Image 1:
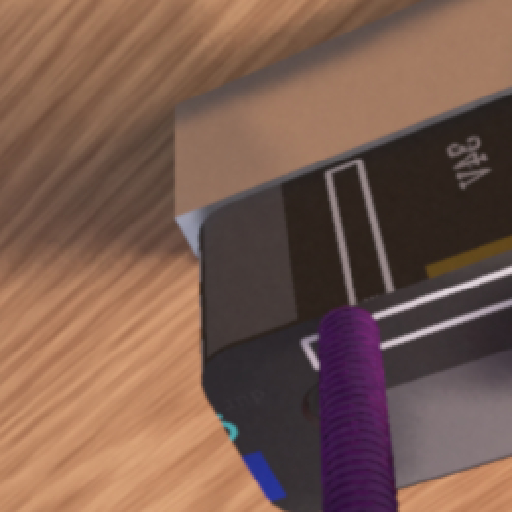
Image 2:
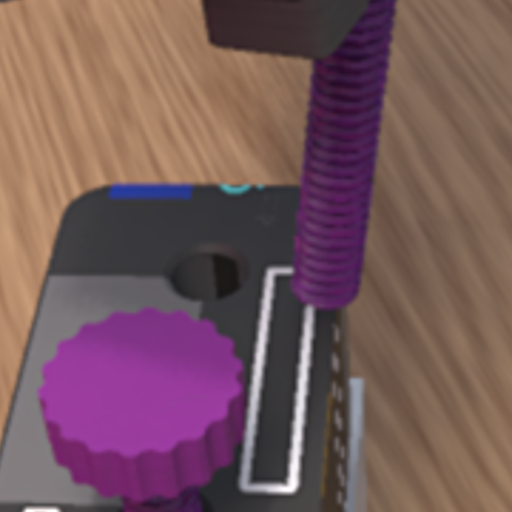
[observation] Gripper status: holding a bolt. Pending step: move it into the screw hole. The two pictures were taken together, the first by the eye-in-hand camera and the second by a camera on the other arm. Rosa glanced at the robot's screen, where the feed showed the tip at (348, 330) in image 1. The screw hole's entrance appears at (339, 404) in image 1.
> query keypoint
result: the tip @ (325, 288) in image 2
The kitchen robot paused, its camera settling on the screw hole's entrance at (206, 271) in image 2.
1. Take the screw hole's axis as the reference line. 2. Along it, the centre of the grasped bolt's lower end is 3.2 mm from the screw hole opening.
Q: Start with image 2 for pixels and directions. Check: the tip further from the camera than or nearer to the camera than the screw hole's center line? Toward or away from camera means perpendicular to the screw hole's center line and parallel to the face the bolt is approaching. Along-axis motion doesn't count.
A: Nearer
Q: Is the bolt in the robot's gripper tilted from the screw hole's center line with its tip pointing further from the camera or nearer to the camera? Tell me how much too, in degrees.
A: 1.2° nearer
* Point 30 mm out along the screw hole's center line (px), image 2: (183, 61)
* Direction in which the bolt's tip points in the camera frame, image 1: [0.13, -0.53, 0.84]
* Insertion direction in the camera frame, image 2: [-0.02, 0.72, 0.69]
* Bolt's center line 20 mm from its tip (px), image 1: (354, 426)
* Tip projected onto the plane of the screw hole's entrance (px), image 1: (345, 314)
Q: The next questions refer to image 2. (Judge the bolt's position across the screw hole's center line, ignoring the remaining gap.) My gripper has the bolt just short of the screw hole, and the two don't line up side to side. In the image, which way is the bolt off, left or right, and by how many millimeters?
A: Right, 13.5 mm
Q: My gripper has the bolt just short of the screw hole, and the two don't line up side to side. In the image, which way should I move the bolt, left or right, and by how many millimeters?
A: Left, 13.5 mm
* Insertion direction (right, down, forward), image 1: [0.04, -0.60, 0.80]
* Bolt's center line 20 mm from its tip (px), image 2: (341, 145)
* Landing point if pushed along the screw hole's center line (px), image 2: (326, 309)
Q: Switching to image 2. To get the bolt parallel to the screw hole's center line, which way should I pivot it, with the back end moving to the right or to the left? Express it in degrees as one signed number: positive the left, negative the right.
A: 6.9
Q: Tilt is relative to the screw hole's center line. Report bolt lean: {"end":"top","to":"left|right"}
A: {"end":"top","to":"right"}
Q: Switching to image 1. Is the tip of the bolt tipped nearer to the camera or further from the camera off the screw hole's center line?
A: Further
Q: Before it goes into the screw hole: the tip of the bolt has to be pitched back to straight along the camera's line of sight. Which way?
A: Toward the lens
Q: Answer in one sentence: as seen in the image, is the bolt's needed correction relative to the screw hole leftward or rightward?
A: Its needed correction is leftward.
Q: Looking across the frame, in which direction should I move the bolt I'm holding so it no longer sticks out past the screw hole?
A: To the left.
